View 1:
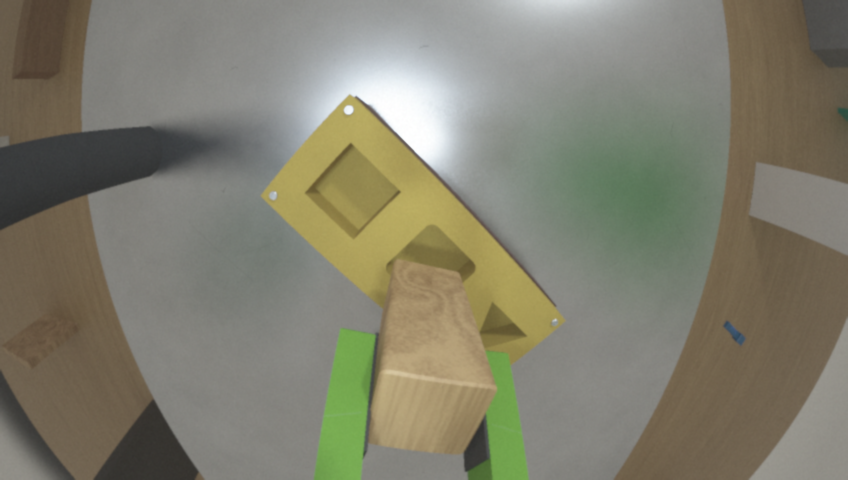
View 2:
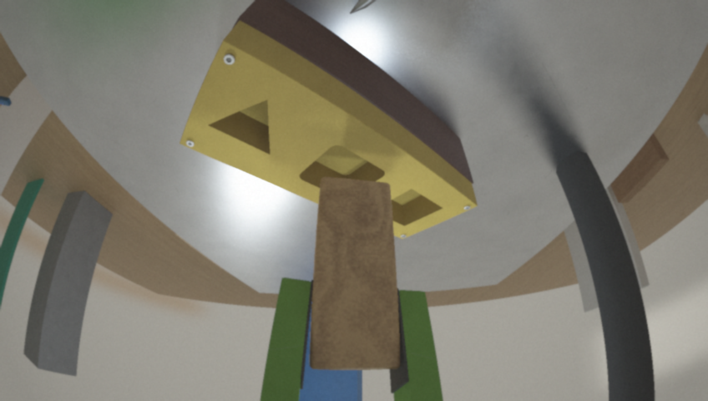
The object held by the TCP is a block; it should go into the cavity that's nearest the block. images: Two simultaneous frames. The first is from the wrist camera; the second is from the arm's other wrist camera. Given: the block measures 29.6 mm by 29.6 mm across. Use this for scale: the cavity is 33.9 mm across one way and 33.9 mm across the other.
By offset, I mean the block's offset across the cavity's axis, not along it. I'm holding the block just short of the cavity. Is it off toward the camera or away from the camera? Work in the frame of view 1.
It's off away from the camera.
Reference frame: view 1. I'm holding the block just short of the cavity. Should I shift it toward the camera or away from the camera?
I should shift it toward the camera.
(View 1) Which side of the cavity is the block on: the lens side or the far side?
the far side
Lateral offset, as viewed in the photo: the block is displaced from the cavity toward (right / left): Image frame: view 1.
Left
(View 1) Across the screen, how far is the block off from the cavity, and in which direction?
6.2 mm to the left
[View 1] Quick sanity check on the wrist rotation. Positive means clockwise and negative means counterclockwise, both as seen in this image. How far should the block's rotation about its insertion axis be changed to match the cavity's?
32°
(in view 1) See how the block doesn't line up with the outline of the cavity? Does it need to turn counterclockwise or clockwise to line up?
clockwise
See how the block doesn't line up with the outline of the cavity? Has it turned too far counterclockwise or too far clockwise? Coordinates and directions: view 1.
counterclockwise
